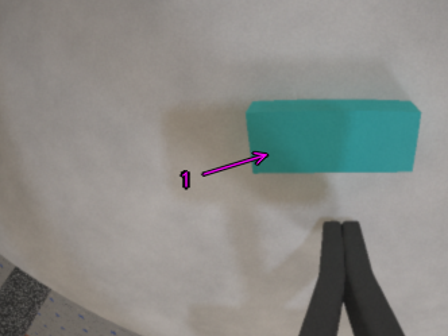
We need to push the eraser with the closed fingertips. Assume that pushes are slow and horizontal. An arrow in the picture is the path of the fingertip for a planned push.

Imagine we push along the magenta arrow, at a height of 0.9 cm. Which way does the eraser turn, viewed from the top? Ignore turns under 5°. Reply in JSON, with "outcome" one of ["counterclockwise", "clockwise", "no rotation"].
{"outcome": "no rotation"}
